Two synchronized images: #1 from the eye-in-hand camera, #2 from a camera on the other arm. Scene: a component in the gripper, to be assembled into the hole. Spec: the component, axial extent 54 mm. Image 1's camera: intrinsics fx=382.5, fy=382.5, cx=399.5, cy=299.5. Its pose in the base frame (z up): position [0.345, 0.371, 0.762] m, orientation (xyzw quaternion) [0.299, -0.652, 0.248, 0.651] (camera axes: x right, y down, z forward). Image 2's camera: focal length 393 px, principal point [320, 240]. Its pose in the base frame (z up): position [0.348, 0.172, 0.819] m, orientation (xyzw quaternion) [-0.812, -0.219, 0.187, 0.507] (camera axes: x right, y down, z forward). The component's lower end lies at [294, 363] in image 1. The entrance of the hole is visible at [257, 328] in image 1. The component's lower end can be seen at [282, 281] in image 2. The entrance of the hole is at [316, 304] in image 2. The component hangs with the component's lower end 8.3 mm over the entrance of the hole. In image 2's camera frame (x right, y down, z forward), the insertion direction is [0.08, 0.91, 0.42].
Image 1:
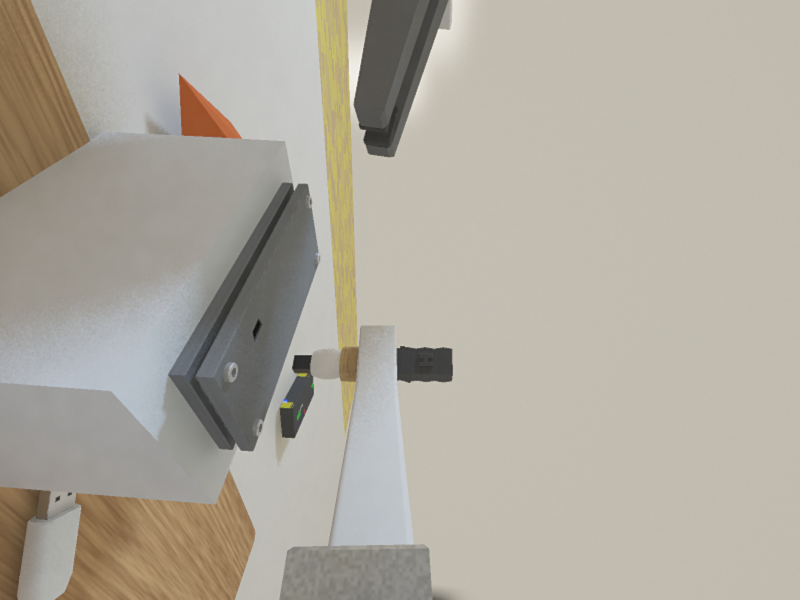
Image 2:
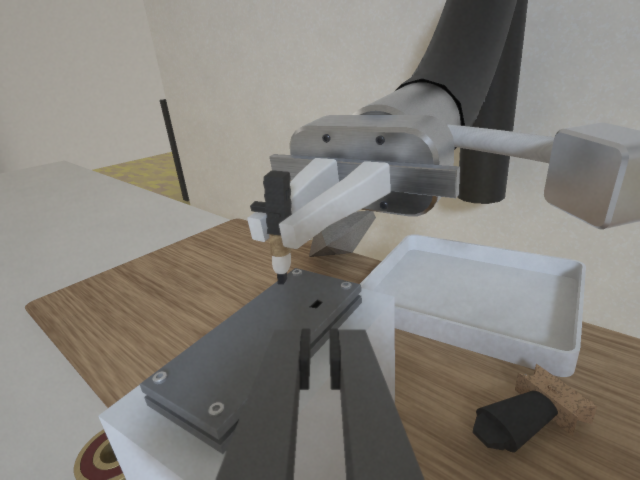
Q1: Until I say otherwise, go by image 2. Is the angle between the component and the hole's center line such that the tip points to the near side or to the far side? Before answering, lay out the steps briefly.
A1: Tip at [282, 281]
50 mm back along its center line: [277, 183]
If it were straight, that would be at [268, 181]
The difference has a component of 2.0 px to the near side
At about 0.64 px/mm, that's 2.0 / 0.64 = 3.1 mm
Its back end leans asin(3.1 / 50) = 4° that way, so its tip points to the far side
Answer: far side
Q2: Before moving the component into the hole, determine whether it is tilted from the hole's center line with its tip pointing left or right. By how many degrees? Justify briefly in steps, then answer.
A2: Tip at [282, 281]
50 mm back along its center line: [277, 183]
If it were straight, that would be at [268, 181]
The difference has a component of 8.6 px right
At about 2.35 px/mm, that's 8.6 / 2.35 = 3.7 mm
Its back end leans asin(3.7 / 50) = 4° that way, so its tip points left
Answer: 4° left
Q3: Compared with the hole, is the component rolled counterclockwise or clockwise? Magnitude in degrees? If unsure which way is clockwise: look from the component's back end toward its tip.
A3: 18° counterclockwise
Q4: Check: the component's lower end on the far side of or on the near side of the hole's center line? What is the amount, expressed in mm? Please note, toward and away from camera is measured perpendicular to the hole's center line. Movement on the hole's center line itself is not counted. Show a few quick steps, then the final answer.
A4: Image 2: tip at [282, 281], hole at [316, 304]
Image 1: tip at [294, 363], hole at [257, 328]
Let g be the gap along the axis, d the offset away from image 2's camera, and s the offset to the right in image 2
s ≈ -14.6 mm
In image 2 it looks 12.6 mm out along the axis: 0.83 g + 0.56 d + 0.03 s = 12.6
In image 1 it looks 10.8 mm across the axis (down is positive): 1.0 d = 10.8
Solving: g = 8.4 mm, d = 10.8 mm
Answer: 10.8 mm to the far side
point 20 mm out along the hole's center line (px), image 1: [321, 333]
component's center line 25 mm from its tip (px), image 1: [365, 364]
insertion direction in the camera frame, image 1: [-1.00, -0.06, 0.03]
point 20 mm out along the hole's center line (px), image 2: [312, 266]
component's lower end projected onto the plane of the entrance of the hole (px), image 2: [284, 295]
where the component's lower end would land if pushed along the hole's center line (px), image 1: [270, 361]
